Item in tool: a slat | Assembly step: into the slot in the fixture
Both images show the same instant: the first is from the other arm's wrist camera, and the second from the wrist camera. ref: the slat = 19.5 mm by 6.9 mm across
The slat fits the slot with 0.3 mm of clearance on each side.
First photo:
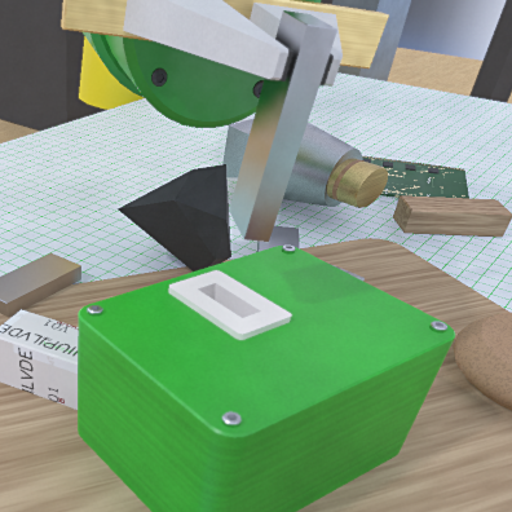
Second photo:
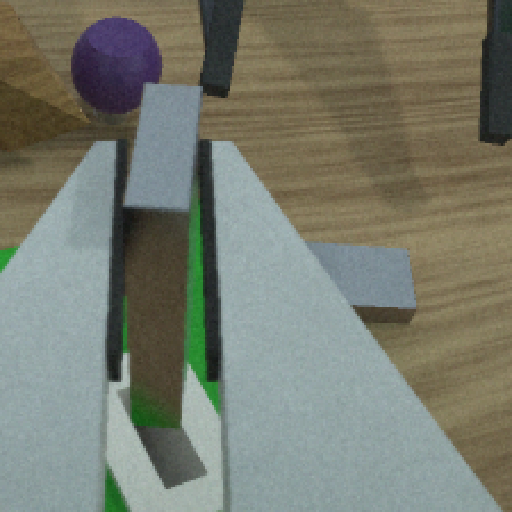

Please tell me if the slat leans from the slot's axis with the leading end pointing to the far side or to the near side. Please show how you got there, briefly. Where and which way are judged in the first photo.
Leading end at (247, 226)
30 mm back along its center line: (283, 105)
If it were straight, that would be at (271, 104)
The difference has a component of 1.1 px to the far side
At about 1.08 px/mm, that's 1.1 / 1.08 = 1.0 mm
Its back end leans asin(1.0 / 30) = 2° that way, so its leading end points to the near side
=> near side

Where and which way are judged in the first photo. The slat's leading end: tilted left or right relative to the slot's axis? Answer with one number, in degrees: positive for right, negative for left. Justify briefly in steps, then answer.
Leading end at (247, 226)
30 mm back along its center line: (283, 105)
If it were straight, that would be at (271, 104)
The difference has a component of 12.5 px right
At about 4.2 px/mm, that's 12.5 / 4.2 = 3.0 mm
Its back end leans asin(3.0 / 30) = 6° that way, so its leading end points left
=> -6

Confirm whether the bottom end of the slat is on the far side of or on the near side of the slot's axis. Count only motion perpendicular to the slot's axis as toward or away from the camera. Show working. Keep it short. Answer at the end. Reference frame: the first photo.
The first photo: leading end at (247, 226), slot at (228, 299)
The second photo: leading end at (163, 370), slot at (160, 432)
Let g be the gap along the axis, d the offset away from the first photo's camera, and s the offset to the right in the first photo
s ≈ 1.5 mm
In the first photo it looks 20.0 mm out along the axis: 0.88 g + 0.47 d = 20.0
In the second photo it looks 9.1 mm out along the axis: 0.47 g - 0.87 d + 0.17 s = 9.1
Solving: g = 21.9 mm, d = 1.6 mm
=> far side

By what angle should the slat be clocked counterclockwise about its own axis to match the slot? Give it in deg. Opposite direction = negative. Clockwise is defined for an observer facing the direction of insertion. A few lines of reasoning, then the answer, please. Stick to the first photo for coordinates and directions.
Across its leading end, its midline runs from (235, 225) to (259, 227)
Matched to the slot, that would run from (238, 227) to (256, 224)
So it's rolled about 30° clockwise
=> 30

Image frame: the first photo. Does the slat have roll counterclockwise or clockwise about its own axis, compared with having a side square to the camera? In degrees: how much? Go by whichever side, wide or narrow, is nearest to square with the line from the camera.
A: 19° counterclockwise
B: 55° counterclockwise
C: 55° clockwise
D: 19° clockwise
A

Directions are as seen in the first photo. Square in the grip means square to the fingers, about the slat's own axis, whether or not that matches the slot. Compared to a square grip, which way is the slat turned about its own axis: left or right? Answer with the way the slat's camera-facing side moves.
left
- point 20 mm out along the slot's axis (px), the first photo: (240, 234)
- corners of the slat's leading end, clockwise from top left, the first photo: (228, 211), (251, 213), (268, 242), (243, 240)
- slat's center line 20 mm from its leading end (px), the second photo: (164, 290)
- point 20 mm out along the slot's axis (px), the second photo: (175, 372)
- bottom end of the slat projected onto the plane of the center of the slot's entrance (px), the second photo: (148, 436)
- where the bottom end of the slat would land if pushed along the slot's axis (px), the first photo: (234, 298)
